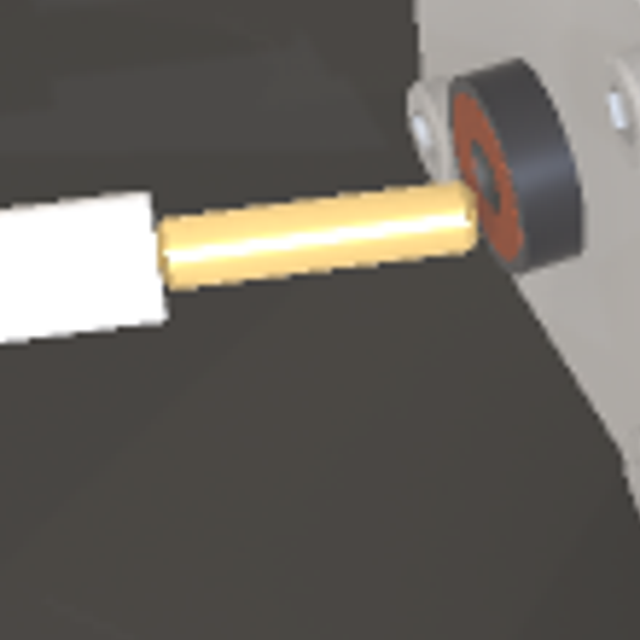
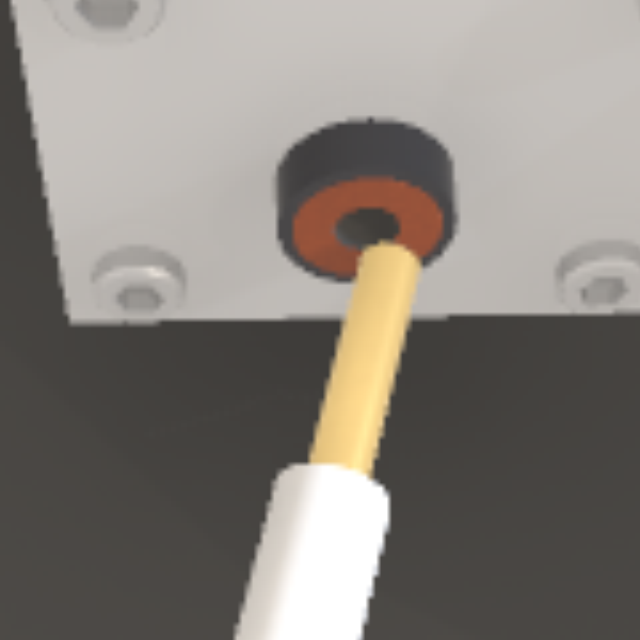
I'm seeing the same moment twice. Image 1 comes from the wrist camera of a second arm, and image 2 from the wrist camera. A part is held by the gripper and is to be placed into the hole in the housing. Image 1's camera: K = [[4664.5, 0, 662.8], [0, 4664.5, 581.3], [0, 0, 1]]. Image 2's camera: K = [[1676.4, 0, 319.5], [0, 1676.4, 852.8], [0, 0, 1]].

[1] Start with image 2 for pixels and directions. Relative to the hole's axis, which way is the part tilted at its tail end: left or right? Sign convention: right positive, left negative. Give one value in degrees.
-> -15
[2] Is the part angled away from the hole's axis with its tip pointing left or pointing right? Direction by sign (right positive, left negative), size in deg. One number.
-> 15
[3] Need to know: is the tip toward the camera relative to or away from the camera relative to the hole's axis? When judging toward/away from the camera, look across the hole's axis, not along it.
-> away
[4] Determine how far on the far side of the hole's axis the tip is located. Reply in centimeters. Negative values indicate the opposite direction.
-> 0.12
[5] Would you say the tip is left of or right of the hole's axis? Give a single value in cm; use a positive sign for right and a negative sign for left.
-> 0.15
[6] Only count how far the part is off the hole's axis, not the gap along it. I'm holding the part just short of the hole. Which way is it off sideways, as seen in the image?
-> Right.
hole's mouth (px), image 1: (486, 176)
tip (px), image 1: (475, 214)
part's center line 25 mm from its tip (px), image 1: (33, 271)
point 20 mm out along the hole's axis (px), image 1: (152, 281)
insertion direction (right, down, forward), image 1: [0.92, -0.31, 0.25]
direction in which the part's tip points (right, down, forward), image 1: [0.99, -0.13, 0.07]
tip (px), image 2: (392, 256)
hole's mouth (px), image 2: (367, 228)
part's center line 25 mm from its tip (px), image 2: (308, 594)
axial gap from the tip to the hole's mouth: 0.14 cm
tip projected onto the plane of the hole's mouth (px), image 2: (391, 238)
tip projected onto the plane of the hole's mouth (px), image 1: (498, 207)
